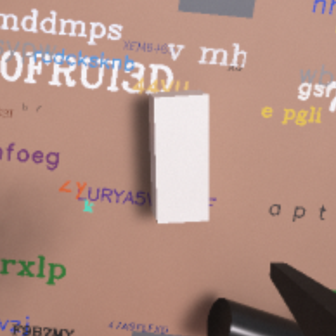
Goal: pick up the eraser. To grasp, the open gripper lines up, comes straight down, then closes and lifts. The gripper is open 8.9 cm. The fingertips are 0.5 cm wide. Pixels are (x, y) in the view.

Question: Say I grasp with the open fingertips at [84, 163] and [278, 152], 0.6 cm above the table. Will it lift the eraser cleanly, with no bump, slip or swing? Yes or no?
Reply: Yes
